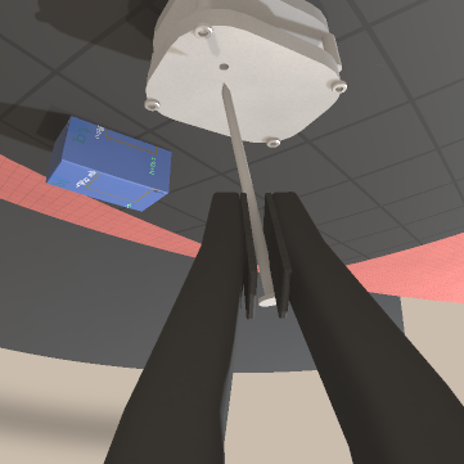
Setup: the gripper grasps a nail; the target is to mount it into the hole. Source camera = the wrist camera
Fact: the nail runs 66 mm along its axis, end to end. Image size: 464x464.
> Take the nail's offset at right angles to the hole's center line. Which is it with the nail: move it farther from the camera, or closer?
Move it farther from the camera, 1 mm.
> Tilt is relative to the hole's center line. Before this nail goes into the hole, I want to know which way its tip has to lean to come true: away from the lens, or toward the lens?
Toward the lens
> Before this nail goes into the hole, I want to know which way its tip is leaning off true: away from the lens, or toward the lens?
Away from the lens
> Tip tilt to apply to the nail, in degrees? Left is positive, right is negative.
-9°
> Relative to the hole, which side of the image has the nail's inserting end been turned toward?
Left
